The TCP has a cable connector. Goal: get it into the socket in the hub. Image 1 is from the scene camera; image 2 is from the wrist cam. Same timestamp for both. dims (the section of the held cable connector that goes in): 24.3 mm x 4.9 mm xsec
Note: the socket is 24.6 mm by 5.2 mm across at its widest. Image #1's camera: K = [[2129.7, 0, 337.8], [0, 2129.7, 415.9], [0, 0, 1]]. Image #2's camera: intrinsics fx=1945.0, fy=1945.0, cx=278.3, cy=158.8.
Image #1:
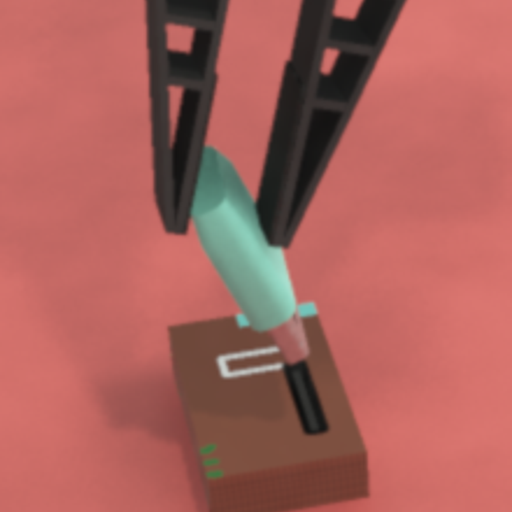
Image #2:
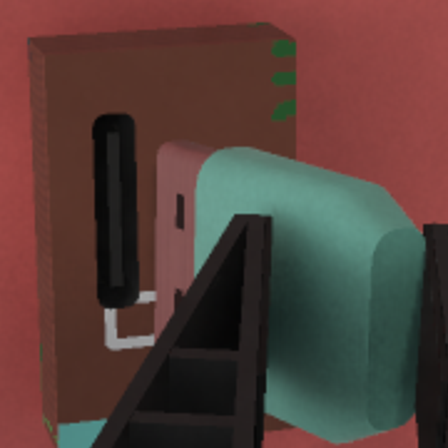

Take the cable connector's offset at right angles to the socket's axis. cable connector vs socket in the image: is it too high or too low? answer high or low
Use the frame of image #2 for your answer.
high

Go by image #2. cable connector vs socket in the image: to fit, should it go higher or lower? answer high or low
low

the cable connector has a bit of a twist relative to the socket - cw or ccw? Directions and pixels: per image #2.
cw

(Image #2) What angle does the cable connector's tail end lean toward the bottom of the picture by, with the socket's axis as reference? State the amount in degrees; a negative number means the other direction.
-1.2

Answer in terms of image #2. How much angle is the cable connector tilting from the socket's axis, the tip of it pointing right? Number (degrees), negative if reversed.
-21.6
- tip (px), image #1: (289, 322)
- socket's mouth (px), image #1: (305, 396)
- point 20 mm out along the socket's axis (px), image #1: (299, 314)
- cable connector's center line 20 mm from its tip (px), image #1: (244, 248)
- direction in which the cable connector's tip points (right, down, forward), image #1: [0.40, 0.65, 0.64]
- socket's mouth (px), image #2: (116, 212)
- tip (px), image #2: (172, 246)
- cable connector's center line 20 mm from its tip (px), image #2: (283, 288)
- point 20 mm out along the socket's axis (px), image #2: (154, 260)
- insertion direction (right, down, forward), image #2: [-0.29, -0.25, 0.93]
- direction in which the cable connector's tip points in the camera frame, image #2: [-0.62, -0.18, 0.76]
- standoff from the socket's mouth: 19.4 mm
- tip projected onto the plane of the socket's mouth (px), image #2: (134, 200)
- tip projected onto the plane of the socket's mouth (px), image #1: (295, 402)
